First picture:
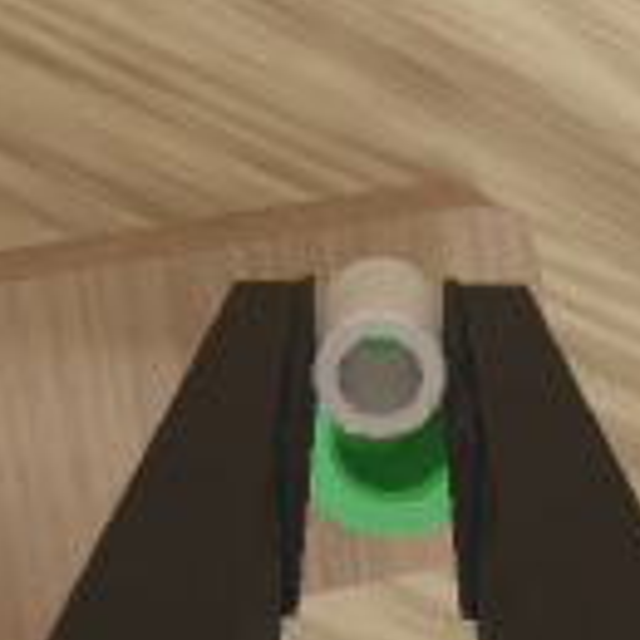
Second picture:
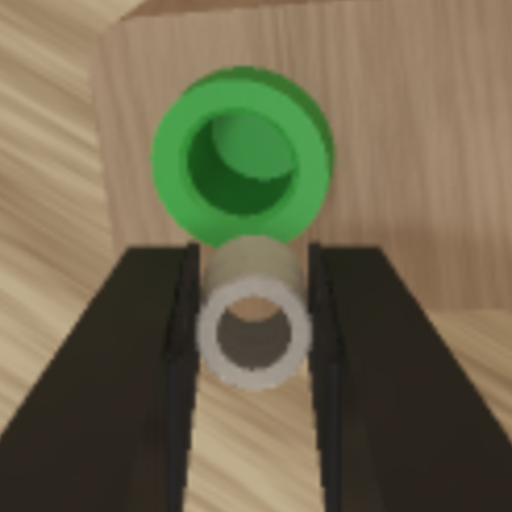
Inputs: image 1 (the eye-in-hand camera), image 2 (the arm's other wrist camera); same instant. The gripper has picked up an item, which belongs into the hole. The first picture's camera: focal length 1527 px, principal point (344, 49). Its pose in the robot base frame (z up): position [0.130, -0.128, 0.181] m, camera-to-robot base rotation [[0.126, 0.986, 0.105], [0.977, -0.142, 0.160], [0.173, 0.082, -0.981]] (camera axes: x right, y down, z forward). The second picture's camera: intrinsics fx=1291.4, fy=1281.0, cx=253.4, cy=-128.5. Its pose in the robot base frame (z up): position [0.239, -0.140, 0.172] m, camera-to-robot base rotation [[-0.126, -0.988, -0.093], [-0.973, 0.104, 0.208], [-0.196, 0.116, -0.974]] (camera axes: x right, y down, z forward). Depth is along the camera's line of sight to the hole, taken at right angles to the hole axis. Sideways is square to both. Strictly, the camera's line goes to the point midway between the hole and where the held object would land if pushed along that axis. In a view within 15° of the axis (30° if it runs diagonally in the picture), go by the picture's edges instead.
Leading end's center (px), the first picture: (379, 315)
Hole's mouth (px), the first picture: (397, 435)
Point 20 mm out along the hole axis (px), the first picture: (440, 504)
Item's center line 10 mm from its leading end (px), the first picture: (379, 353)
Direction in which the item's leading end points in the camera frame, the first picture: [0.02, -0.20, 0.98]
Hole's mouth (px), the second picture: (238, 167)
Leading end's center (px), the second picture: (253, 287)
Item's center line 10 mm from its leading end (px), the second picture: (253, 315)
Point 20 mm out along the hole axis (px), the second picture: (199, 230)
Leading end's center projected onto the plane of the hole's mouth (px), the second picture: (258, 277)
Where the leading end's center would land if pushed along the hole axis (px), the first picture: (374, 308)
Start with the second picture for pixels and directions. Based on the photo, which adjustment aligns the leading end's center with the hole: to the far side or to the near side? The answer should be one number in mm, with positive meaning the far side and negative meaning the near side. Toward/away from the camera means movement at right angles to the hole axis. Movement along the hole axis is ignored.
-11.4
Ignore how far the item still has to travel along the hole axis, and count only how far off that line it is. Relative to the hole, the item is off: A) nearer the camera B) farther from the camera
B
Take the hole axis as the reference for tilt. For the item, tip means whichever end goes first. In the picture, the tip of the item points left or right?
left
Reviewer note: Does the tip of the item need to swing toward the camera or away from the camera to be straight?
The tip needs to swing 11° toward the camera.
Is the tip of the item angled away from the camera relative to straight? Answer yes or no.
yes
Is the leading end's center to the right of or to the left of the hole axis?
Right
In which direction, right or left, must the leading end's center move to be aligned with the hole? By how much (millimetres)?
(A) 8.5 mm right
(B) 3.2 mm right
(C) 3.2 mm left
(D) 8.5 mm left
D
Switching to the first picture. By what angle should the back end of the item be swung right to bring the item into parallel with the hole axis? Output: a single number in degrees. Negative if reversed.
11
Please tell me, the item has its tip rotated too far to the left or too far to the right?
Too far to the right.
